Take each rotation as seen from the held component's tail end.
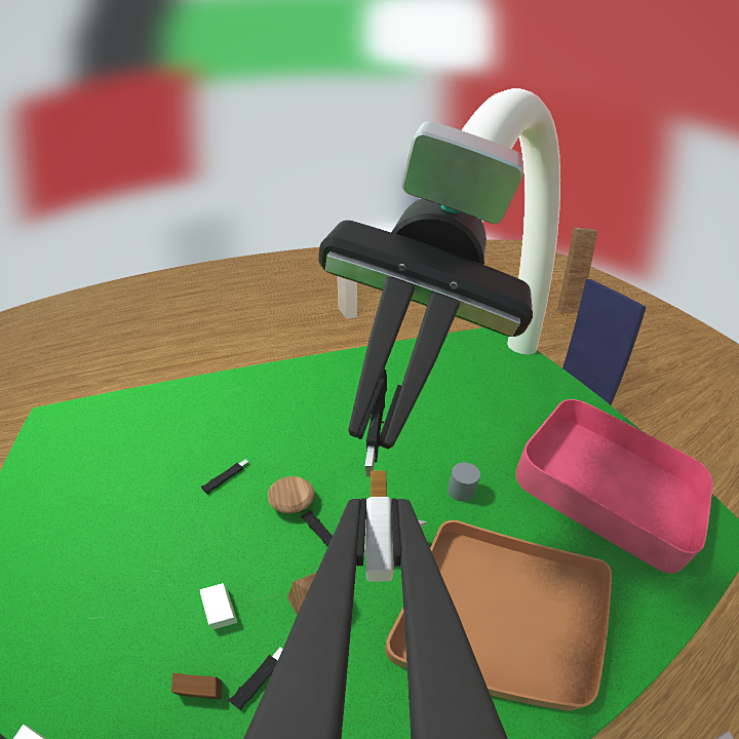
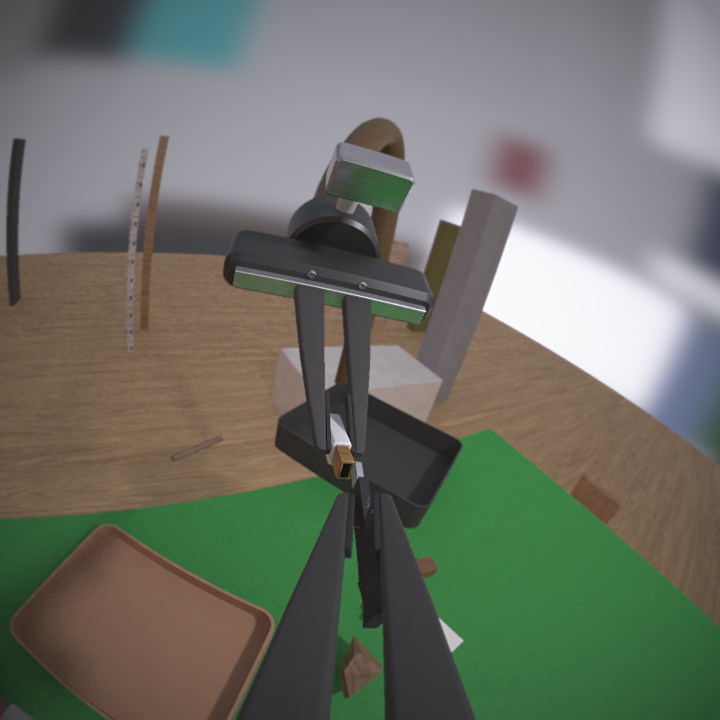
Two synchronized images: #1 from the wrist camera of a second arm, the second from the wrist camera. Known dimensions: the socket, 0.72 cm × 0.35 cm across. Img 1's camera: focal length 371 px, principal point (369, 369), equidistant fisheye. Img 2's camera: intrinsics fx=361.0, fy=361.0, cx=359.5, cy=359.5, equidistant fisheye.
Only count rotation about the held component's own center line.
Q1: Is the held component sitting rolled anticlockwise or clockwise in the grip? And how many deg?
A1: clockwise, 18 deg
